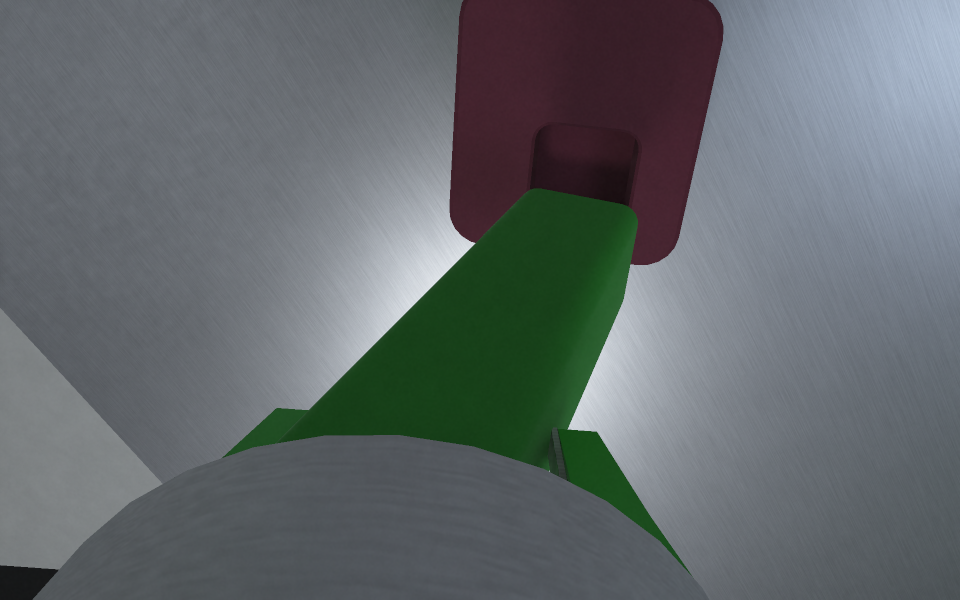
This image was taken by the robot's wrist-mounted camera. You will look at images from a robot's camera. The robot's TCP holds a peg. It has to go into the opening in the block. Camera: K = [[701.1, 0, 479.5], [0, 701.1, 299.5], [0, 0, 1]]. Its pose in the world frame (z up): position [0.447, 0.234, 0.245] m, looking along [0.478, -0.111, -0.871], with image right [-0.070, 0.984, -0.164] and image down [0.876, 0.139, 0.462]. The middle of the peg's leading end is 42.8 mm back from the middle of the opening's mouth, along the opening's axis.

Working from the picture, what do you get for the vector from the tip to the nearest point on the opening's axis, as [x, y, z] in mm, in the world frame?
[-5.2, 0.0, 0.0]
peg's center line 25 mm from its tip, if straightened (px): [567, 296]

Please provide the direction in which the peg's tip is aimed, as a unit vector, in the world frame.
[0.00, 0.20, -0.98]
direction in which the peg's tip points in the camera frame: [0.36, -0.43, 0.83]

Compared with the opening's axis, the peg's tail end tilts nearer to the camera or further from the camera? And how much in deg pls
0°
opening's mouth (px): [581, 179]

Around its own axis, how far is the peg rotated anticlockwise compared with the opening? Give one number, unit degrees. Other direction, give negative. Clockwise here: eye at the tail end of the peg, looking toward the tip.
0

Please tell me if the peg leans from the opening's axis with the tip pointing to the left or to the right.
right
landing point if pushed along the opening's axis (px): [579, 195]
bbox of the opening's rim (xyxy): [526, 123, 641, 232]

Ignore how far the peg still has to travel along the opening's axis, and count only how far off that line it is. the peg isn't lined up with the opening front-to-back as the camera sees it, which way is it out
back, away from the camera

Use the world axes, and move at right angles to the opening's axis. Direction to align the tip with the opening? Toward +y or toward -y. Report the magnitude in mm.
0.0 mm

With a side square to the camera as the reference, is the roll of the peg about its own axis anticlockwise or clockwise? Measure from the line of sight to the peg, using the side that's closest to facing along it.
anticlockwise

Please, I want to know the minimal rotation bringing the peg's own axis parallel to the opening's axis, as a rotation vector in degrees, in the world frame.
[-11, 0, 0]
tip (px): [572, 251]

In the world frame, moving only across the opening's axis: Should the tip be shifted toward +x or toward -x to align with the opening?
-x
